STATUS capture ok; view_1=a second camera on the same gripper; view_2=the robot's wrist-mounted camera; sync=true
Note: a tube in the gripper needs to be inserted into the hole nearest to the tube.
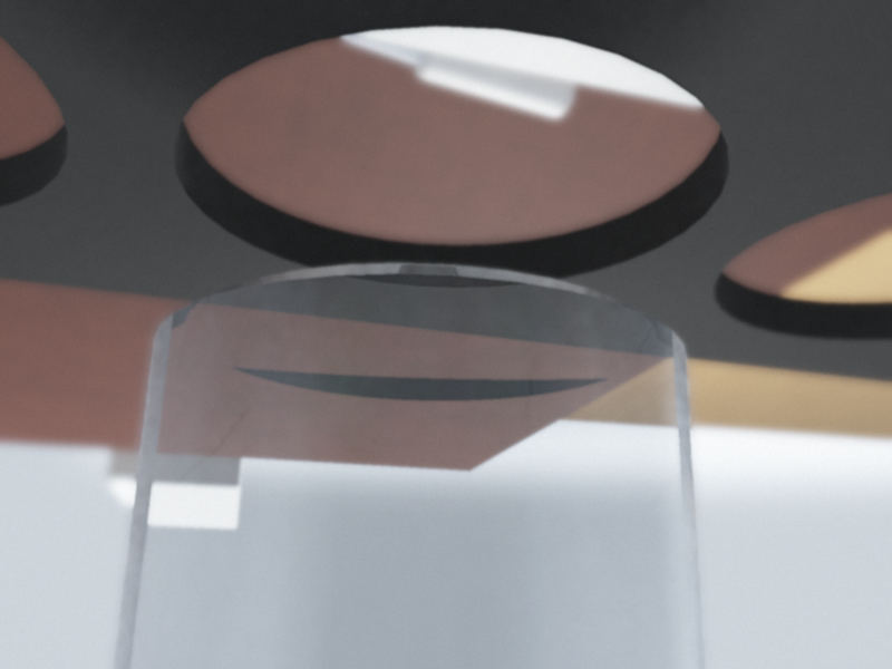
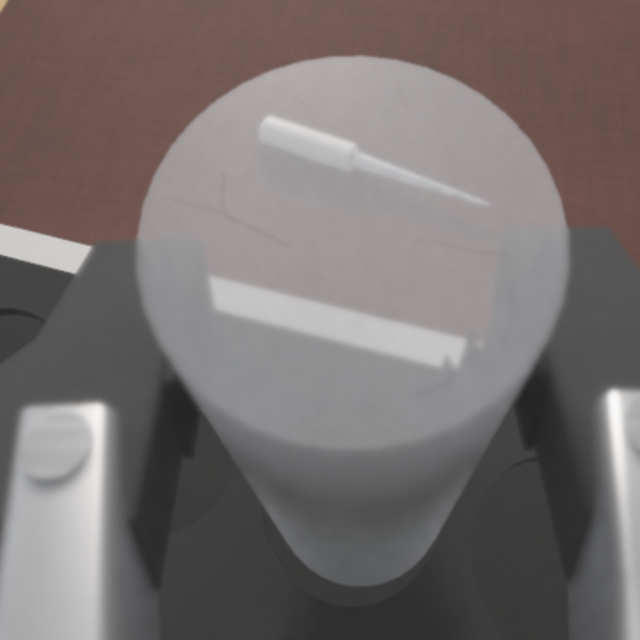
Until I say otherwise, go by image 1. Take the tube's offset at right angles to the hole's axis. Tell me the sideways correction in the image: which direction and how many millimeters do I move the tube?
Right, 1 mm
